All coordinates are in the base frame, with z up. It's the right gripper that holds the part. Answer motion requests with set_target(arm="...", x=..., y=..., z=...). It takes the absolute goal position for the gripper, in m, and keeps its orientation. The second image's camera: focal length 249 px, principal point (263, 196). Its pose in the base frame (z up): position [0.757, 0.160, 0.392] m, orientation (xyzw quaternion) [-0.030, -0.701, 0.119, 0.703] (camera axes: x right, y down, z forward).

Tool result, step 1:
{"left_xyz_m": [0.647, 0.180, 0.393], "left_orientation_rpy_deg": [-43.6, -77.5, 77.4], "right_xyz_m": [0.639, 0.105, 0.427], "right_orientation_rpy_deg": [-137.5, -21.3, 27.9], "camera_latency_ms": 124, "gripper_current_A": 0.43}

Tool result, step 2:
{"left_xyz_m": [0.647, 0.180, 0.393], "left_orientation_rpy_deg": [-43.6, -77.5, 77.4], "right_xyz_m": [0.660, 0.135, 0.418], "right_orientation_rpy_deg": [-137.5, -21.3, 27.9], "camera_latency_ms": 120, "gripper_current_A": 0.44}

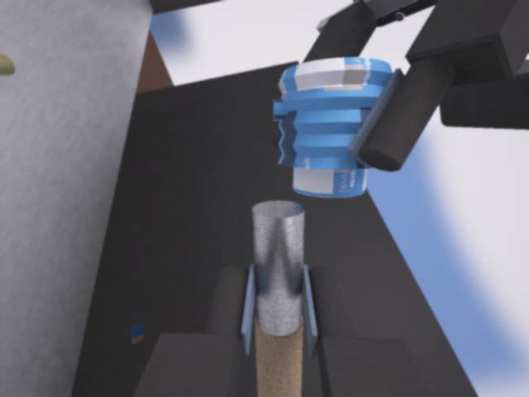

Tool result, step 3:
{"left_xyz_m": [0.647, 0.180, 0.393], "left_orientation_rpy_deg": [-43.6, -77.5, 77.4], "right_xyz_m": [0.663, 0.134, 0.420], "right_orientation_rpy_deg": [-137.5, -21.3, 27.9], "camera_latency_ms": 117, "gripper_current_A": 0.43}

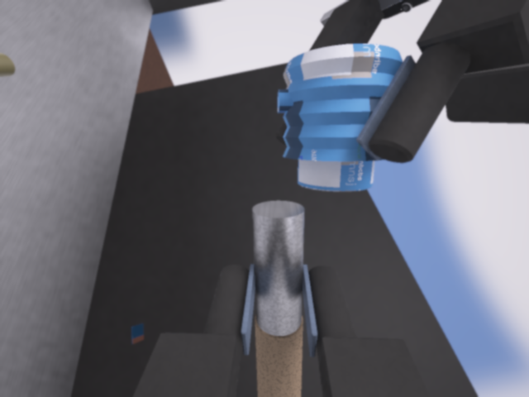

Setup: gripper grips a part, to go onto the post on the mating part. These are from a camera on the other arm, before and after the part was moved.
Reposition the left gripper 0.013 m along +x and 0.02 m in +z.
set_target(arm="left", x=0.660, y=0.180, z=0.413)
